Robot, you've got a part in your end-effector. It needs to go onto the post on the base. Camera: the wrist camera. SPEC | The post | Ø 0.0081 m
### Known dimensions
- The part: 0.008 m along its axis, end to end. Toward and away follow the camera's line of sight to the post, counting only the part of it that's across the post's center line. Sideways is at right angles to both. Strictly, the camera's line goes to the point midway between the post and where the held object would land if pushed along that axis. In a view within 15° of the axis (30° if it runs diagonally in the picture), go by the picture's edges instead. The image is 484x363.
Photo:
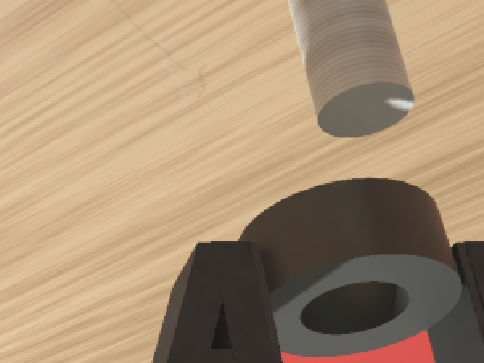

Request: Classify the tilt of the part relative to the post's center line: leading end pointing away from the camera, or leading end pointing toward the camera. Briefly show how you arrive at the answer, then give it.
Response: Leading end at (334, 233)
10 mm back along its center line: (358, 325)
If it were straight, that would be at (357, 327)
The difference has a component of 1.8 px toward the camera
At about 4.87 px/mm, that's 1.8 / 4.87 = 0.4 mm
Its rear end leans asin(0.4 / 10) = 2° that way, so its leading end points away from the camera
=> away
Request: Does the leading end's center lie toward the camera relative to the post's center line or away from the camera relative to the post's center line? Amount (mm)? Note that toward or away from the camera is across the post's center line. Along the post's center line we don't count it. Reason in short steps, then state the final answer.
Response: Leading end at (334, 233), post at (365, 110)
Gap along the axis ≈ 7.2 mm
Pushed straight on, it lands at (318, 169)
Its miss has a component of 44.7 px away from the camera
Scale that way ≈ 5.86 px/mm
Offset = 44.7 / 5.86 = 7.6 mm
=> away, 7.6 mm
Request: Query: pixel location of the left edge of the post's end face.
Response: (318, 123)
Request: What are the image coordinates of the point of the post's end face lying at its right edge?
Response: (414, 97)
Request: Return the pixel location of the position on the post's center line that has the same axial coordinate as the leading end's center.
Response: (383, 177)
